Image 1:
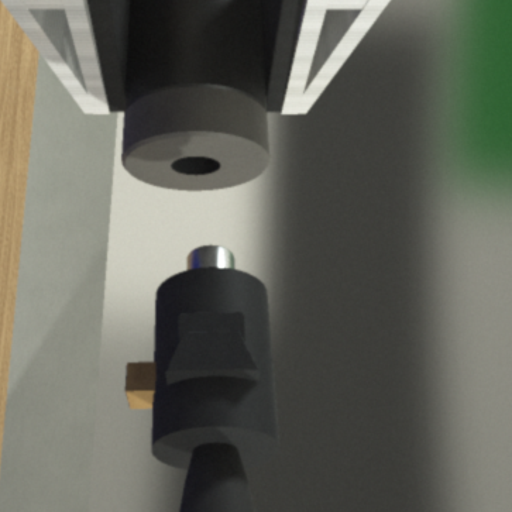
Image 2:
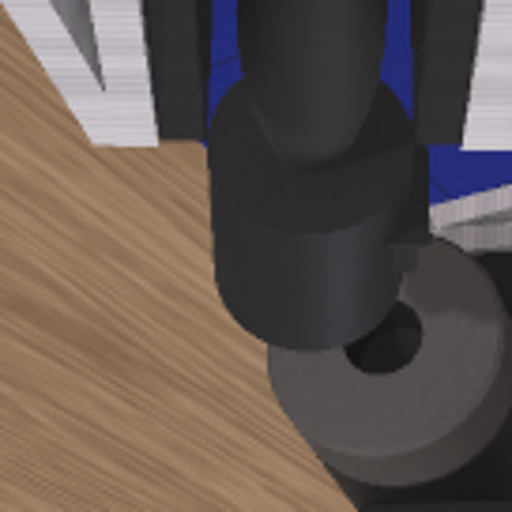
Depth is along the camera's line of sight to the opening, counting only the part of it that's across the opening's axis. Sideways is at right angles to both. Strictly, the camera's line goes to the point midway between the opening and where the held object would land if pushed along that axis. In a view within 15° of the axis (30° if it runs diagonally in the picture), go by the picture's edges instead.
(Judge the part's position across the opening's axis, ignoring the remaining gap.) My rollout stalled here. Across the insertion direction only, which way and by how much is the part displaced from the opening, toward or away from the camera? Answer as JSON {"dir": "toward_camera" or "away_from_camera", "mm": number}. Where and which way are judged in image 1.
{"dir": "away_from_camera", "mm": 2.4}

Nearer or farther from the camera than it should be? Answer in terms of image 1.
farther

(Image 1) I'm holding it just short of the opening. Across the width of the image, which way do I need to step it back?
To the left.

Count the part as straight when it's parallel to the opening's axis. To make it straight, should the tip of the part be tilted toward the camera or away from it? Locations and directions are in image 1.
The tip should be tilted 17° toward the camera.

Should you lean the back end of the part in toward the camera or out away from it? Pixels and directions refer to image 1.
away

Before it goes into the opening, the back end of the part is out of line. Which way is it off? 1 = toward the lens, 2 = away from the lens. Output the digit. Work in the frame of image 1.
1
